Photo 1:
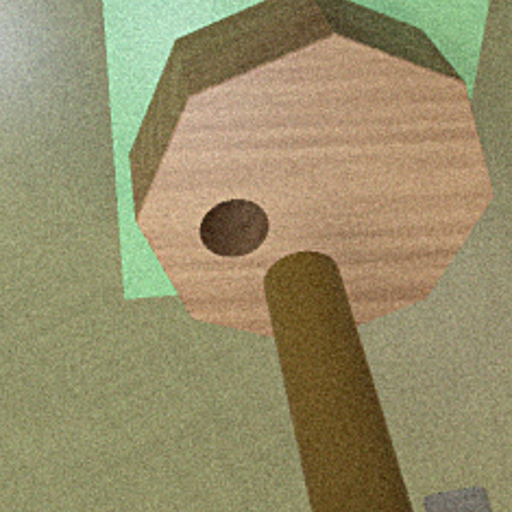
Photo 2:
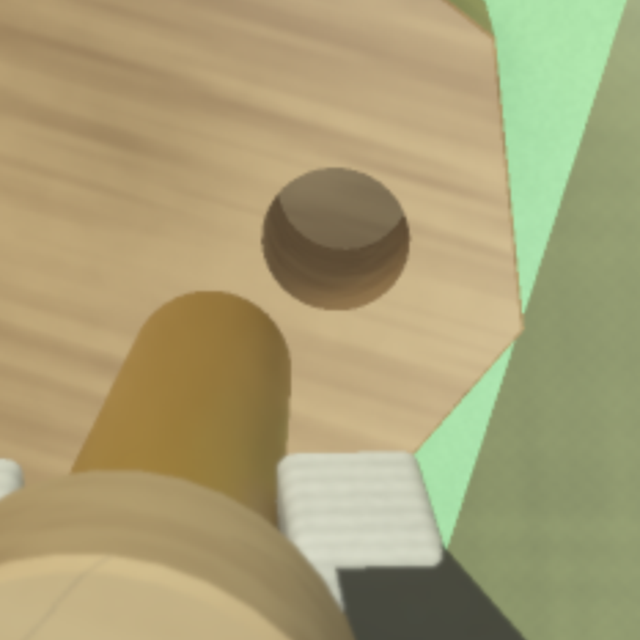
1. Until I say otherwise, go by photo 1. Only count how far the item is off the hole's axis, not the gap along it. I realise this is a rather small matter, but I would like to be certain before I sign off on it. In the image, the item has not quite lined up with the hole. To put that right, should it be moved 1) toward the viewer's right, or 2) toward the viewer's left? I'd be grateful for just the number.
2
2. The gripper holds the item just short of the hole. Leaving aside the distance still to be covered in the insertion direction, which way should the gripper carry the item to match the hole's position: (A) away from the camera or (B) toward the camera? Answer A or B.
A
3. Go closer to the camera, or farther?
Farther.
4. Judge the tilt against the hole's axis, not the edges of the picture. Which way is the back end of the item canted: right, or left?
It's canted left.
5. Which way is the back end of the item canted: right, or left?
It's canted left.
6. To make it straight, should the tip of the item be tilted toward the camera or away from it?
The tip should be tilted 6.6° away from the camera.
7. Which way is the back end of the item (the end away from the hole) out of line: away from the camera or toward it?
Away from the camera
